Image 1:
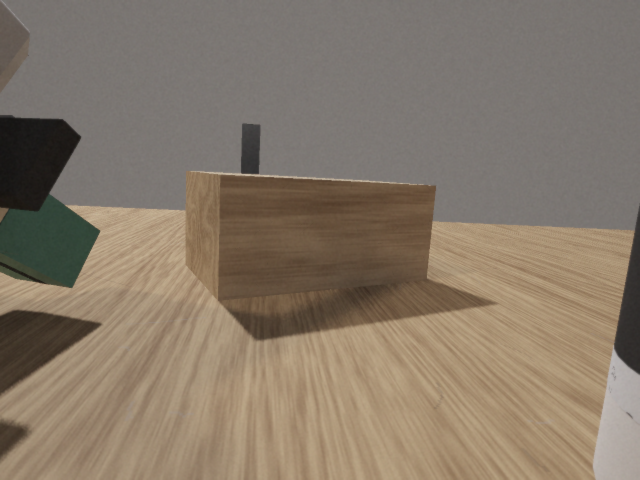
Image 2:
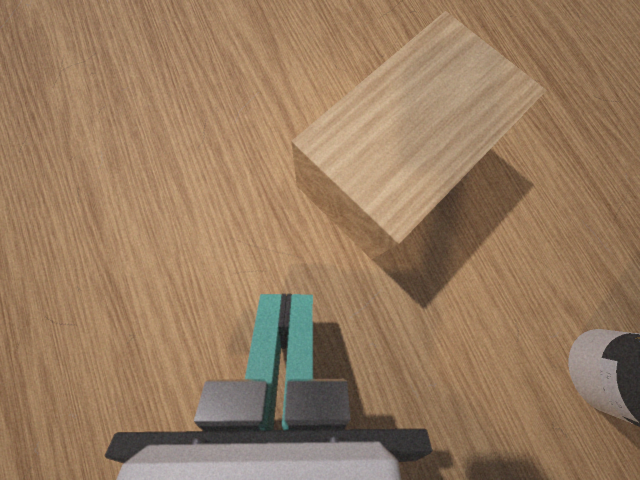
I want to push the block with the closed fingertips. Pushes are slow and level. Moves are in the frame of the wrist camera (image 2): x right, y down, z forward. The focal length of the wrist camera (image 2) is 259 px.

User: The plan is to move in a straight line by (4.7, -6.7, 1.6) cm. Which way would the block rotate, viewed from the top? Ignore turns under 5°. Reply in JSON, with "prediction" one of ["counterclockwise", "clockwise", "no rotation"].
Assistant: {"prediction": "no rotation"}

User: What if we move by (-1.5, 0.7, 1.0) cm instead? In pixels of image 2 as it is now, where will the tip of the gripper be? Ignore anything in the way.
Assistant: (261, 315)

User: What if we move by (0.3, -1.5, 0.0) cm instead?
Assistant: (295, 272)
